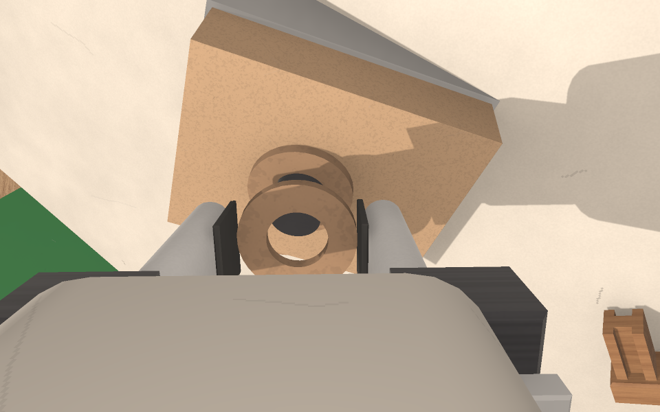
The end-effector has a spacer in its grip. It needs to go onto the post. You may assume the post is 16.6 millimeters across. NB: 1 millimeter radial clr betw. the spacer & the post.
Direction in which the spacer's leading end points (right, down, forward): [-0.01, -0.41, 0.91]

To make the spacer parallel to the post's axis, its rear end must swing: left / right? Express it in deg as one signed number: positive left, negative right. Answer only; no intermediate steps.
1.7

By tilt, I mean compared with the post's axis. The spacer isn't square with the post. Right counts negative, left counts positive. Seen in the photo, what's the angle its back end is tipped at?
-1.7°

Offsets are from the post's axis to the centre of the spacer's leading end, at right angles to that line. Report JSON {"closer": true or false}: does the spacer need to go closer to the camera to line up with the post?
{"closer": false}
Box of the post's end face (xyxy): [269, 199, 320, 236]
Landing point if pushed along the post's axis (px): [302, 213]
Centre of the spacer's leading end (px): [298, 234]
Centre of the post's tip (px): [294, 218]
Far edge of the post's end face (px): [291, 235]

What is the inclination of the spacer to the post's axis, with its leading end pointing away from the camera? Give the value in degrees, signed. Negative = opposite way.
19.4
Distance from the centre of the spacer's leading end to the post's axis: 3.4 mm
